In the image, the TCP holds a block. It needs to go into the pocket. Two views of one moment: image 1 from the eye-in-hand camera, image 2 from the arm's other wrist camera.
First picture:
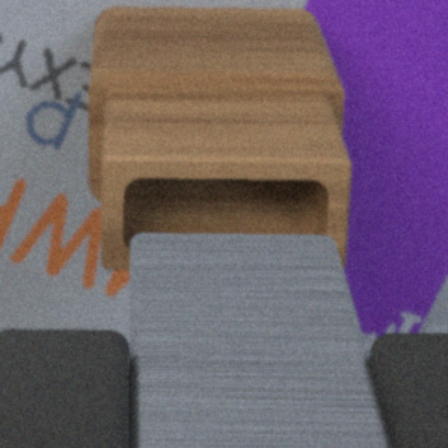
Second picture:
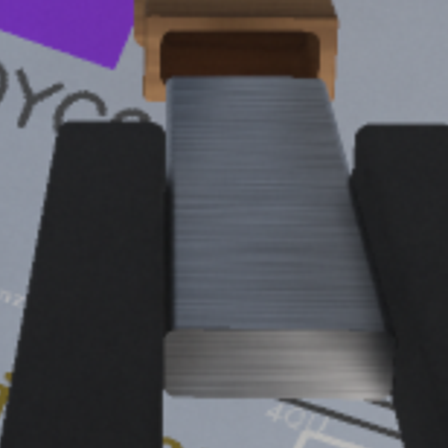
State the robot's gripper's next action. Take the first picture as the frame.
It's lined up and straight, so slide it straight in.
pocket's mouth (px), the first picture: [225, 216]
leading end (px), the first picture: [232, 267]
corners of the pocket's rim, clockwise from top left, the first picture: [123, 177], [329, 179], [325, 255], [122, 253]
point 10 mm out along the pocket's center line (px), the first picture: [232, 270]
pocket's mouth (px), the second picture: [240, 60]
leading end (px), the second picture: [245, 103]
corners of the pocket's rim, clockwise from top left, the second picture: [160, 29], [321, 31], [318, 90], [160, 88]
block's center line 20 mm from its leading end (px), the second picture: [259, 213]
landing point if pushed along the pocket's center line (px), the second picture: [240, 61]
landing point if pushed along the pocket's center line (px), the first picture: [225, 215]
